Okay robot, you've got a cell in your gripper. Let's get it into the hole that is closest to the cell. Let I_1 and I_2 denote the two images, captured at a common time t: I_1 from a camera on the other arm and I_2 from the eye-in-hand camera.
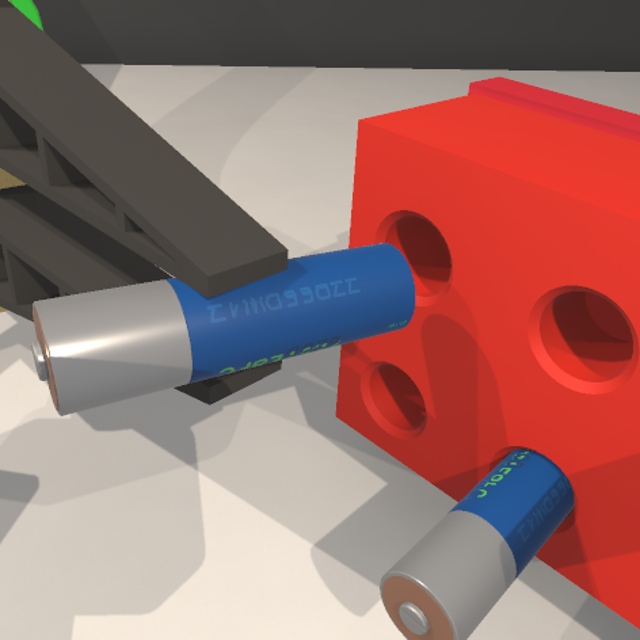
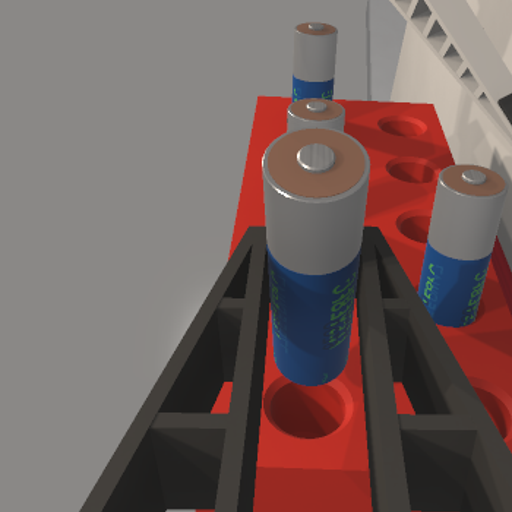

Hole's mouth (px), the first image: (411, 259)
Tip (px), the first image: (391, 286)
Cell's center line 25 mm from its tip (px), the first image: (280, 309)
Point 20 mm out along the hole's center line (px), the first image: (350, 288)
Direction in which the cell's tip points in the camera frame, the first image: [0.83, -0.20, 0.52]
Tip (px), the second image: (311, 352)
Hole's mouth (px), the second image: (308, 403)
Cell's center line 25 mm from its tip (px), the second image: (312, 295)
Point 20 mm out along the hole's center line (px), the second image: (312, 344)
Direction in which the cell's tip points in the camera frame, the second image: [-0.01, 0.63, 0.78]
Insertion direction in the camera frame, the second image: [-0.04, 0.82, 0.57]
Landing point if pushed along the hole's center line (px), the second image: (308, 388)
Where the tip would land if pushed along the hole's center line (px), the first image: (428, 267)
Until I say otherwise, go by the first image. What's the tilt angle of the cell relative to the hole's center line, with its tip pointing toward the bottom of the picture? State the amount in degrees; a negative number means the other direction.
12
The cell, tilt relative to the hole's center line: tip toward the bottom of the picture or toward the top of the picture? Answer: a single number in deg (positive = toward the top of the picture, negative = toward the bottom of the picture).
-12
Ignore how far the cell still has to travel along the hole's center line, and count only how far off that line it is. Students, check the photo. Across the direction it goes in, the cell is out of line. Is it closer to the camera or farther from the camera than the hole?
Closer
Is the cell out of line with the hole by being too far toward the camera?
Yes
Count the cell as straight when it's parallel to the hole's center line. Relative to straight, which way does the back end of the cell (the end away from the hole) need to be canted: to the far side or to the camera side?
Camera side
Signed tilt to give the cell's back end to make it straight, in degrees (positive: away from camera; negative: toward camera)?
-11°
